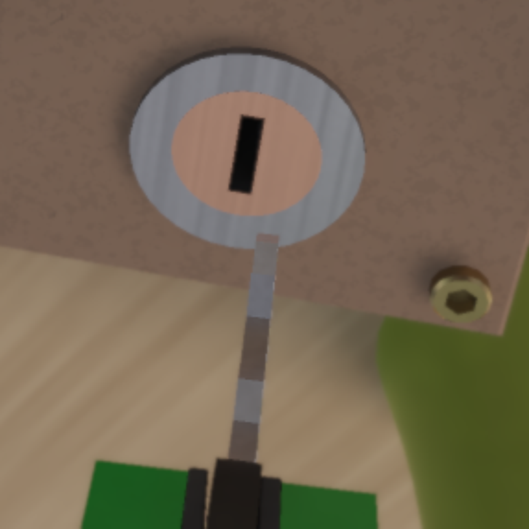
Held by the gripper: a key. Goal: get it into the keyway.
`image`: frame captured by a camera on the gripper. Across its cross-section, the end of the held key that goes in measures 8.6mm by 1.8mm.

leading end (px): [267, 246]
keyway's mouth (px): [246, 154]
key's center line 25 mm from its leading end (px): [240, 478]
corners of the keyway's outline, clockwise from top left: [240, 114], [265, 118], [251, 194], [227, 190]
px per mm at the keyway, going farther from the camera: 8.5
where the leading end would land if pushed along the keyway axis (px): [278, 115]
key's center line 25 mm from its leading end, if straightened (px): [245, 491]
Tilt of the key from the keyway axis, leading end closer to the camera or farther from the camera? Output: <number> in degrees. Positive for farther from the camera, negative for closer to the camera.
+2
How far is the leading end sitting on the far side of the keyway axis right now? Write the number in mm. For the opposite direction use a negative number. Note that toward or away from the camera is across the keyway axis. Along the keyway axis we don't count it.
-5
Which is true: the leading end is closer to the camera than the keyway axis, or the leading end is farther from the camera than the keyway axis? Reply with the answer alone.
closer
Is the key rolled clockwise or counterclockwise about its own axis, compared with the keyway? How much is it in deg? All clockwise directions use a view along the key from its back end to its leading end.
counterclockwise, 4 degrees
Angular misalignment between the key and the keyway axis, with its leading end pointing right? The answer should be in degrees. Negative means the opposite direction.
+1
